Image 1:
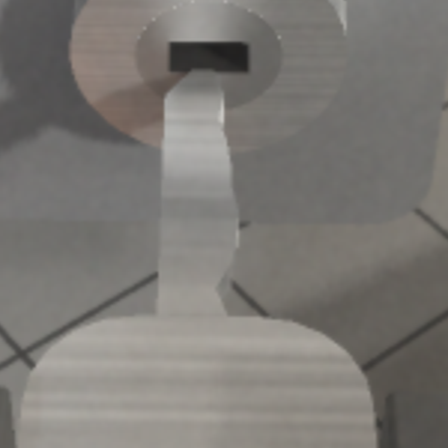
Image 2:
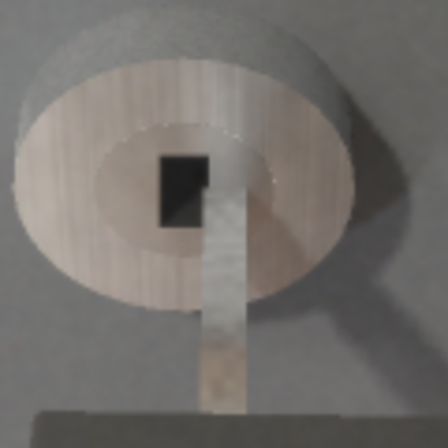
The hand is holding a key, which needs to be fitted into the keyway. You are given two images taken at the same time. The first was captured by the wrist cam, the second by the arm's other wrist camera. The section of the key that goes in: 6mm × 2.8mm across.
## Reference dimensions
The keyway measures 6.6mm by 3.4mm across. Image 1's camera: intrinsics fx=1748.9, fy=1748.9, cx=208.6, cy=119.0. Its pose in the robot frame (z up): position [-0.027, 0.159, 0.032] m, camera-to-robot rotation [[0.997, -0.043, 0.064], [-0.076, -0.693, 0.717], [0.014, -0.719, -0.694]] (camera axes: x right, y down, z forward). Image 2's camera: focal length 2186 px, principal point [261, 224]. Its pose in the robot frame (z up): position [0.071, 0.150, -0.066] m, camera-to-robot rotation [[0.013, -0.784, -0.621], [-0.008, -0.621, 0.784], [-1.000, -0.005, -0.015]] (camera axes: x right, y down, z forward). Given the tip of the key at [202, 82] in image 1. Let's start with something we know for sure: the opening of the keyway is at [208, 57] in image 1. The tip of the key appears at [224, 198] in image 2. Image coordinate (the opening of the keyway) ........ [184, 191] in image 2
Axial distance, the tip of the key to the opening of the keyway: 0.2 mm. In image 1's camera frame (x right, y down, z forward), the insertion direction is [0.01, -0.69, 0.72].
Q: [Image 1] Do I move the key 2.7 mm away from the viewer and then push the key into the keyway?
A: Not yet. That move goes the wrong way. Shift the key 2.7 mm toward the viewer. Then push it straight in.
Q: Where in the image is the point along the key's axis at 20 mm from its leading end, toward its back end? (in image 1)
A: [199, 265]
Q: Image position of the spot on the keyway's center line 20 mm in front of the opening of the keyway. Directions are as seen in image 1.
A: [206, 239]
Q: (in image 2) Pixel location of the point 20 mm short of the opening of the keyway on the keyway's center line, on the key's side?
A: [178, 416]
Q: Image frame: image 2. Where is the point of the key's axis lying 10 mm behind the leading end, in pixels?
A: [224, 305]
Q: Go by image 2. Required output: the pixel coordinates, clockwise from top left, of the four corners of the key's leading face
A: [203, 188], [246, 188], [245, 208], [204, 208]
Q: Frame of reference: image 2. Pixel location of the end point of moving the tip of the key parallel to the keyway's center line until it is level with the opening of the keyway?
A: [224, 197]
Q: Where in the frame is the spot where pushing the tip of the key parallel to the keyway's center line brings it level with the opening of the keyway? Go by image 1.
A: [202, 81]
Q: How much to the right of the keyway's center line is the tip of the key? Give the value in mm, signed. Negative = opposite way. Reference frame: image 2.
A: 2.7
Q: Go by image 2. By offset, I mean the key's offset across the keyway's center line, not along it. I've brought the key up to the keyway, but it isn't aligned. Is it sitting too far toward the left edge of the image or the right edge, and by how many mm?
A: The right edge, 2.7 mm
